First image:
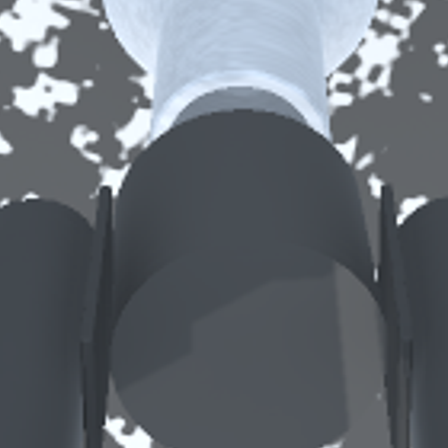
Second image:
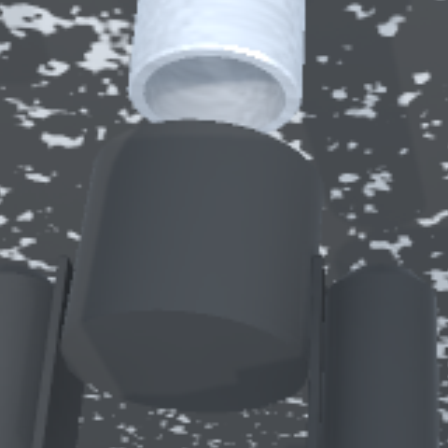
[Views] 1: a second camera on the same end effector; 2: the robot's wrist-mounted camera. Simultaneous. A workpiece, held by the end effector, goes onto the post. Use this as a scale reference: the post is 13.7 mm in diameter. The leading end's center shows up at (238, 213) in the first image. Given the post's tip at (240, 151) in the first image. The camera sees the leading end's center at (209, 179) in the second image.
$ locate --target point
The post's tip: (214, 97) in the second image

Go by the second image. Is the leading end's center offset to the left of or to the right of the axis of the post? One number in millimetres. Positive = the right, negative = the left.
+0.1
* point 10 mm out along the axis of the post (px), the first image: (240, 231)
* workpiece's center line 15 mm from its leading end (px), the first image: (249, 354)
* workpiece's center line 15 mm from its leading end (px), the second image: (184, 362)
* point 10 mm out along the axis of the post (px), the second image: (206, 207)
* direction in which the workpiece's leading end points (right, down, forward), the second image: [0.05, -0.83, 0.56]
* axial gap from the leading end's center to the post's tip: 7.7 mm
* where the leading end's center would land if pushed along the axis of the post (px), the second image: (216, 96)
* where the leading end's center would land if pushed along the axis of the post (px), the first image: (238, 152)
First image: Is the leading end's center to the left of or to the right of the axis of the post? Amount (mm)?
left, 0.1 mm
